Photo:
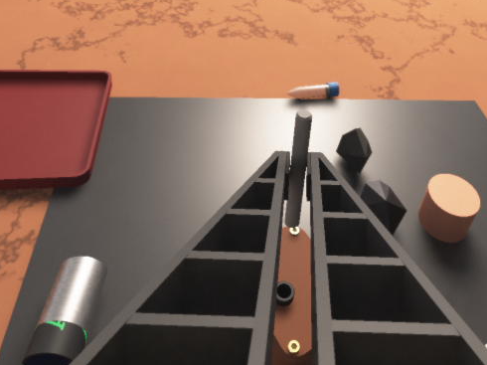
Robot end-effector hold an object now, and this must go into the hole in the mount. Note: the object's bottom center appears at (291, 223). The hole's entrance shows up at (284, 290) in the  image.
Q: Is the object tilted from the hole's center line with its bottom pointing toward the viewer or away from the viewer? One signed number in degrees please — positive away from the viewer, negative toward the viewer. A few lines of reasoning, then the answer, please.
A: Bottom at (291, 223)
50 mm back along its center line: (302, 125)
If it were straight, that would be at (310, 133)
The difference has a component of 6.3 px away from the viewer
At about 1.92 px/mm, that's 6.3 / 1.92 = 3.3 mm
Its upper end leans asin(3.3 / 50) = 4° that way, so its bottom points toward the viewer
Answer: -4
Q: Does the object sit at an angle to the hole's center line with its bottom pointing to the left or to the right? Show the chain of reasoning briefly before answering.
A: Bottom at (291, 223)
50 mm back along its center line: (302, 125)
If it were straight, that would be at (310, 133)
The difference has a component of 9.2 px to the left
At about 2.76 px/mm, that's 9.2 / 2.76 = 3.3 mm
Its upper end leans asin(3.3 / 50) = 4° that way, so its bottom points to the right
Answer: right
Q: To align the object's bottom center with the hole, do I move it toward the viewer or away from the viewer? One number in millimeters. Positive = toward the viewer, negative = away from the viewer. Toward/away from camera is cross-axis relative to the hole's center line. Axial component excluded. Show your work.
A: Bottom at (291, 223), hole at (284, 290)
Gap along the axis ≈ 30.9 mm
Pushed straight in, it lands at (282, 268)
Its miss has a component of 21.4 px away from the viewer
Scale that way ≈ 2.22 px/mm
Offset = 21.4 / 2.22 = 9.6 mm
Answer: 9.6
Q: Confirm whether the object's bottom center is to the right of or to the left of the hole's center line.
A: left
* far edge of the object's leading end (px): (292, 219)
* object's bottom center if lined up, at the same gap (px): (294, 245)
